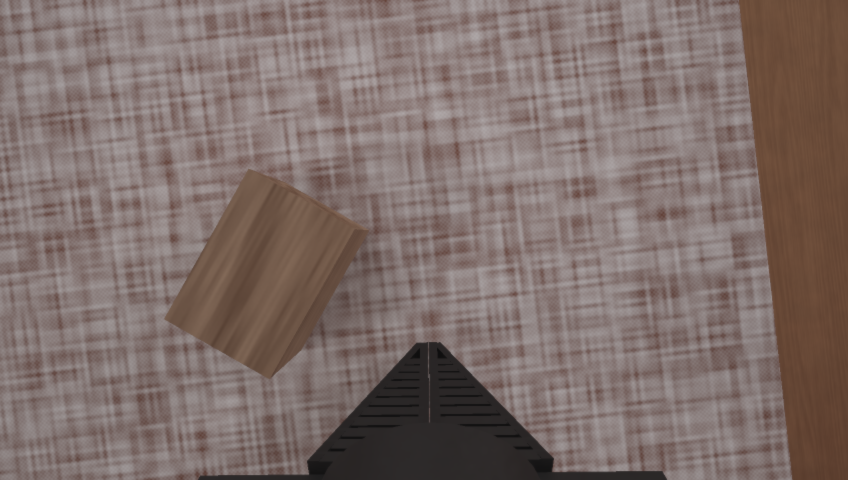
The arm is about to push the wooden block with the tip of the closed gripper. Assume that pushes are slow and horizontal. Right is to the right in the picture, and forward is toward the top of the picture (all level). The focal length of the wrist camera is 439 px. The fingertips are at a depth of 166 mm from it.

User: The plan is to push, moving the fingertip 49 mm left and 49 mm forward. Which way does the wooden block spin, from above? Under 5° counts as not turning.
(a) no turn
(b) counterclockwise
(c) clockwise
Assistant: b
